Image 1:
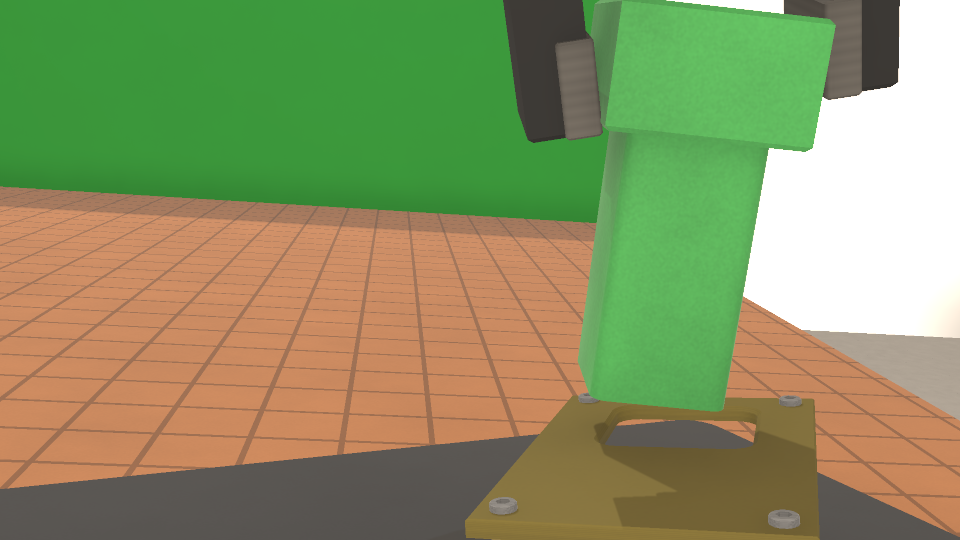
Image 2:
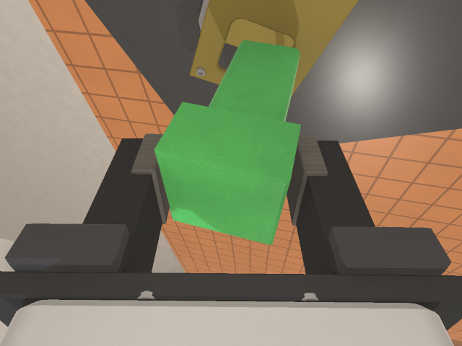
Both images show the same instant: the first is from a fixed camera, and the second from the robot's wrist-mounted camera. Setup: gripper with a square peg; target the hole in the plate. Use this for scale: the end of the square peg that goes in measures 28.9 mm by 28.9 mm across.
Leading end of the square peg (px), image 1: (647, 383)
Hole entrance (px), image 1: (680, 424)
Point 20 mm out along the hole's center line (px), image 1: (676, 337)
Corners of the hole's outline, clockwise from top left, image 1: (620, 405), (758, 407), (751, 448), (594, 443)
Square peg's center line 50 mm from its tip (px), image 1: (681, 161)
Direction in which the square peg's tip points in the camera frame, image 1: [-0.11, 0.97, 0.24]
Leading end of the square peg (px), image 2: (266, 71)
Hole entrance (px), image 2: (254, 56)
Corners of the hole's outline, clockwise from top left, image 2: (234, 16), (298, 40), (269, 88), (215, 70)
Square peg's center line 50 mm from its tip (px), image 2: (242, 140)
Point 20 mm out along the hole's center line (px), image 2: (251, 83)
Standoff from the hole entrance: 9.8 mm
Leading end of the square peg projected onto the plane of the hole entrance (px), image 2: (267, 58)
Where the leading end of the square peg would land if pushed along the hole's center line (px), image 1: (648, 425)

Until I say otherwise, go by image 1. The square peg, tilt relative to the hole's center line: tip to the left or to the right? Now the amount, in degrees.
Left, 11°

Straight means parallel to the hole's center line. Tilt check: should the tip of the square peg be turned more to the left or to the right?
right

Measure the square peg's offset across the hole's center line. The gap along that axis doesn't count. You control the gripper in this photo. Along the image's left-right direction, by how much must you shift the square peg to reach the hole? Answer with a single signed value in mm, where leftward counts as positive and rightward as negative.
-6.9 mm

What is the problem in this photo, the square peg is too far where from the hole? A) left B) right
A

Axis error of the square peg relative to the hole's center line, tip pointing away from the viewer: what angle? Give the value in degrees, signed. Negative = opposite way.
5

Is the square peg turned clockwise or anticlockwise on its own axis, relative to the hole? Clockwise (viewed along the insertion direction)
Anticlockwise

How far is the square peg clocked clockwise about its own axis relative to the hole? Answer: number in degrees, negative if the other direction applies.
-19

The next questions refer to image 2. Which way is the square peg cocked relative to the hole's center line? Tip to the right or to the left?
Right

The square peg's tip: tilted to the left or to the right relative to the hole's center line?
Right
